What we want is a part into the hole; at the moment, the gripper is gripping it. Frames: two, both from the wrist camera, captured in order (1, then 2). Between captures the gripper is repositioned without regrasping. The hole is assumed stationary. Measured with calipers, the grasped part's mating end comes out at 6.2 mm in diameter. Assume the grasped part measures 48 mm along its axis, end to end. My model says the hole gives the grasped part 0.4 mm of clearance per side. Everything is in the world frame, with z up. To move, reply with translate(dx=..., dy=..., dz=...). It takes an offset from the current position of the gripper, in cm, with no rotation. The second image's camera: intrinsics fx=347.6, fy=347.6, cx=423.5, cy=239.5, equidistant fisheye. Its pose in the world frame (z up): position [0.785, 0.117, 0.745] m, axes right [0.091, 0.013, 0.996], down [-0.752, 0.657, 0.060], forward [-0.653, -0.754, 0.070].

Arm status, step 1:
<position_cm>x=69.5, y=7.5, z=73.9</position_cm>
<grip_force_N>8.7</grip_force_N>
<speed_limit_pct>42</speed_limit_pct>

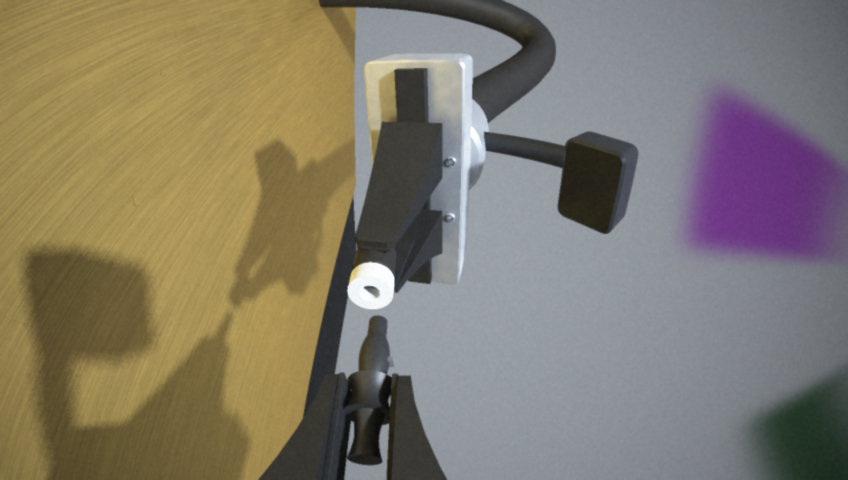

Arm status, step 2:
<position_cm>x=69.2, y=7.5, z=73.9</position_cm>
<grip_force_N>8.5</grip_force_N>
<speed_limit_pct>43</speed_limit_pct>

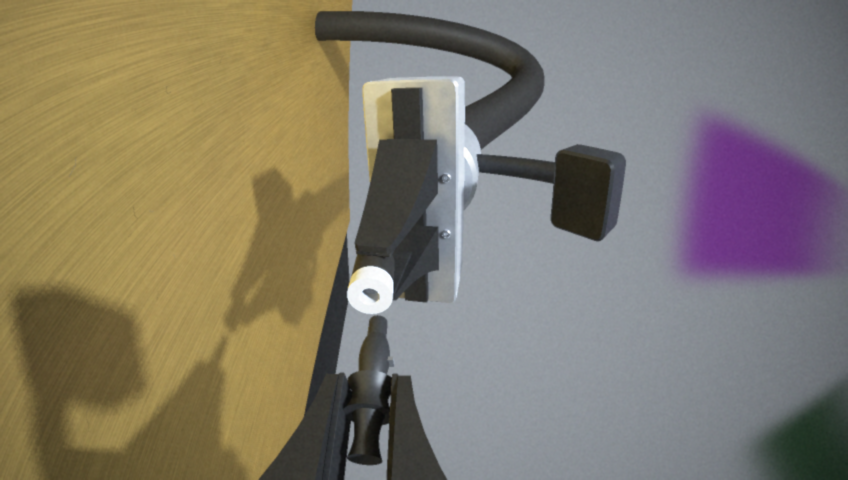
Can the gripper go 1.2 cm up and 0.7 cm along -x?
translate(dx=-0.7, dy=0.0, dz=1.2)
